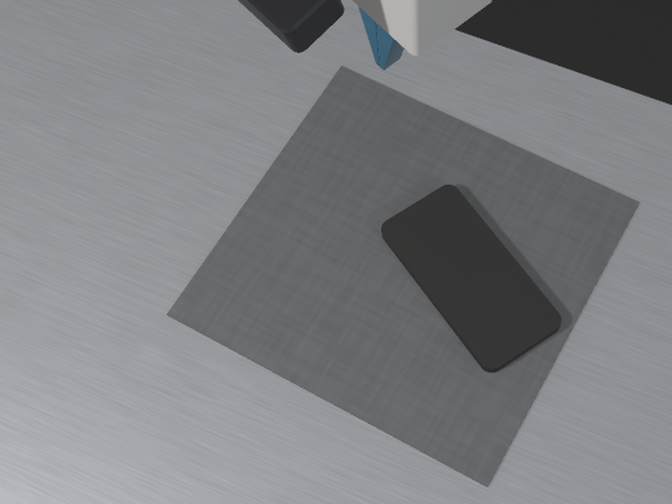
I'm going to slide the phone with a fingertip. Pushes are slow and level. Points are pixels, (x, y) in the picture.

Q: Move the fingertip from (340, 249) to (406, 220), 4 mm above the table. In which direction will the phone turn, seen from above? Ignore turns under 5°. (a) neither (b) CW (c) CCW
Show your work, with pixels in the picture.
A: In the picture, it goes mostly right.
The center of mass is at (469, 275).
The push's line passes above the center of mass.
Pushing right, above the center of mass, turns it clockwise.
Answer: b
